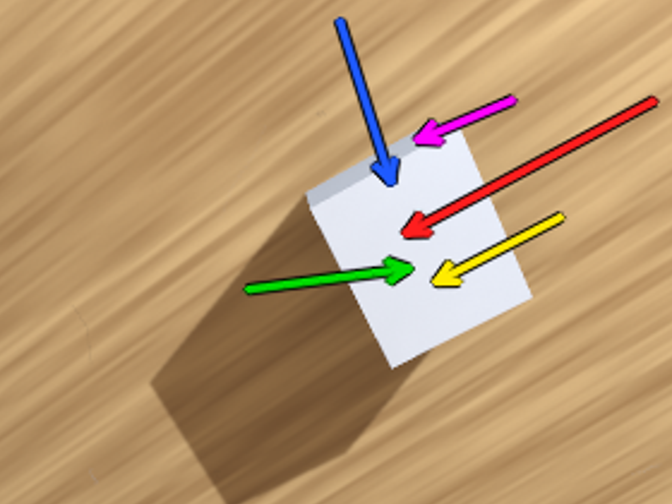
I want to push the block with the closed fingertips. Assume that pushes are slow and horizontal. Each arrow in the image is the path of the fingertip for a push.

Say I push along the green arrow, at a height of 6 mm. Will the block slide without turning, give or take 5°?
No.
